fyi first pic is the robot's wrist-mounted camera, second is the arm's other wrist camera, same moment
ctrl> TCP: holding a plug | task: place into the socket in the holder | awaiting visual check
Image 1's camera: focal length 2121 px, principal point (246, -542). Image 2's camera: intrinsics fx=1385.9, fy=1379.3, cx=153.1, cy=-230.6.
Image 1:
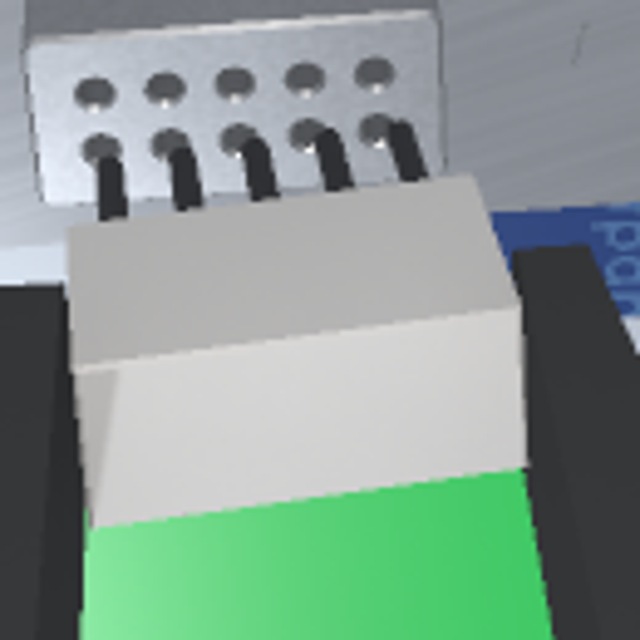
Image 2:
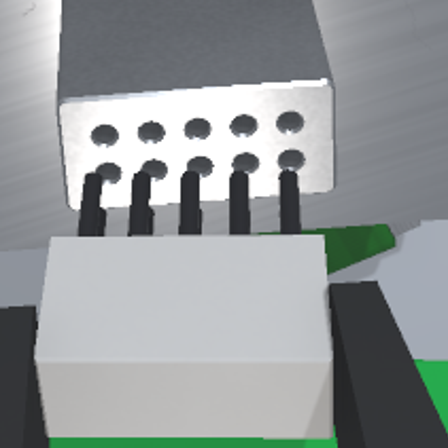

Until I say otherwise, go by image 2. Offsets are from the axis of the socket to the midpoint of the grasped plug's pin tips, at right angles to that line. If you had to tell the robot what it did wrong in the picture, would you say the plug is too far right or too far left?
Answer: I'd say it's too far left.
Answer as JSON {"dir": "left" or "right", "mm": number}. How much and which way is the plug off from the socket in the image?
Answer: {"dir": "left", "mm": 1}
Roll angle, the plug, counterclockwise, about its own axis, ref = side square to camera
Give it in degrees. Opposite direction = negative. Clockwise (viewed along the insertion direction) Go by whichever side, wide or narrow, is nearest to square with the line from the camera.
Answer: +4
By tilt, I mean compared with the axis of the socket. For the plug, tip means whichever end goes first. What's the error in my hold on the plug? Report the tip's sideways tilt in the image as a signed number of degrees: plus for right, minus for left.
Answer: 5°
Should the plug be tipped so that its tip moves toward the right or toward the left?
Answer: Its tip should move toward the left.
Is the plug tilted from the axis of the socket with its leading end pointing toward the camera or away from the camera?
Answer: Toward
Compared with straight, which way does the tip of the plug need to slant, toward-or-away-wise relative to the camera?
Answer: Away from the camera
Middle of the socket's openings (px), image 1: (237, 112)
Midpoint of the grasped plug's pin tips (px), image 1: (257, 182)
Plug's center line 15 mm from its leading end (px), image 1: (285, 319)
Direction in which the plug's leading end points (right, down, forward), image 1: [-0.11, -0.25, 0.96]
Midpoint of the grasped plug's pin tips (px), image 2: (191, 194)
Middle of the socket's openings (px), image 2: (198, 148)
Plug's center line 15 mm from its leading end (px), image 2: (188, 313)
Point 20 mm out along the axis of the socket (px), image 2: (211, 277)
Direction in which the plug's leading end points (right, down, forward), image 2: [0.05, -0.49, 0.87]
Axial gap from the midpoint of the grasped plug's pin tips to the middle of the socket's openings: 8 mm
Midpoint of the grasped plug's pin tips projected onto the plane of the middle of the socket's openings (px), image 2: (187, 149)
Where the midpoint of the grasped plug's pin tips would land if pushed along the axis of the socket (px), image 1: (254, 110)
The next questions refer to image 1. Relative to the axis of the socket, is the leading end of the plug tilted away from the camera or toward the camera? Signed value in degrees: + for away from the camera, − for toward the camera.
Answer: +8
